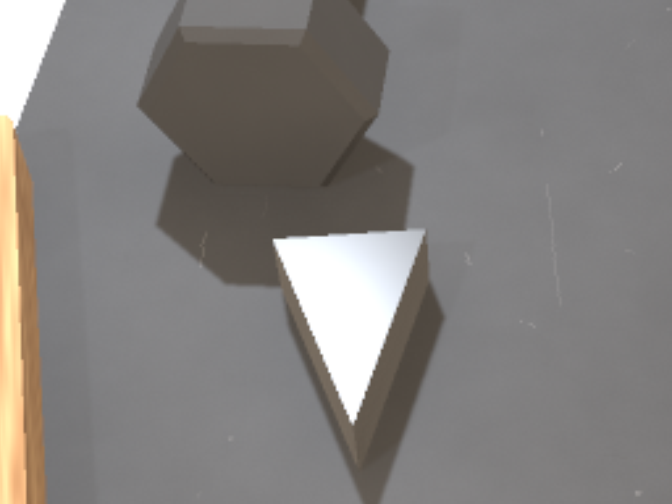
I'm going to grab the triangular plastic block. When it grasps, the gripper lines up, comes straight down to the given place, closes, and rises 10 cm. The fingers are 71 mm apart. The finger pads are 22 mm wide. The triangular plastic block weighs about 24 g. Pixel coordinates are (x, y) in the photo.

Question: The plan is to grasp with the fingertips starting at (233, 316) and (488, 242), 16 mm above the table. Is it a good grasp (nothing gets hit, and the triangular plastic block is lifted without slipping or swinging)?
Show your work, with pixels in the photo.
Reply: Way in: clear.
The fingers overlap it by 4 mm from their tips.
Width at the pads: 38 mm
Once gripped, the pads press on it head-on.
Weight: about 24 g
Center of mass: (353, 319), 9 mm horizontally from the middle of where it's gripped
The pads can hold that.
Answer: Yes.
